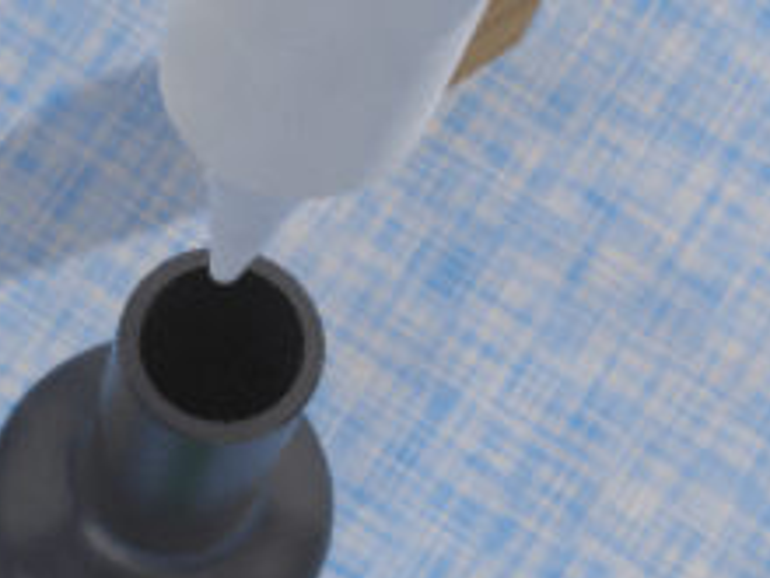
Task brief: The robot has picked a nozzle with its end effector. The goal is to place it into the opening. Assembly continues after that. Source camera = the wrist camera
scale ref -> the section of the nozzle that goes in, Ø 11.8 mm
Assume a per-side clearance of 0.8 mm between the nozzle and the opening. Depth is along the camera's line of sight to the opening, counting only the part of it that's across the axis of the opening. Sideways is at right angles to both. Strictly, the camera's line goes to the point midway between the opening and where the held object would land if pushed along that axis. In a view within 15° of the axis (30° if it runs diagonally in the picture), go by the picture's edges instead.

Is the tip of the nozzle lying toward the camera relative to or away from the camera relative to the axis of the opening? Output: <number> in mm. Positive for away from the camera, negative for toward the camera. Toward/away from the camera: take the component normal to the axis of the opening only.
+5

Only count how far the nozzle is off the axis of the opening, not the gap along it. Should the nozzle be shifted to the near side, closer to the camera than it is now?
Yes

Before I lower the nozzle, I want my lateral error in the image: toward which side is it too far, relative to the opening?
The left.

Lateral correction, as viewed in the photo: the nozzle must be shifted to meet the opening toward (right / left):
Right

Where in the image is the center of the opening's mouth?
(221, 343)

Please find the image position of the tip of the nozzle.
(224, 268)

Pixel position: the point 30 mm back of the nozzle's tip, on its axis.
(294, 76)

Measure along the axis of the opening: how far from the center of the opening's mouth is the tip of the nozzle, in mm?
3 mm

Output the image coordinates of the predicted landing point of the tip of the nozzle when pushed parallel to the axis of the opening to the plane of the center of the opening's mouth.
(218, 284)
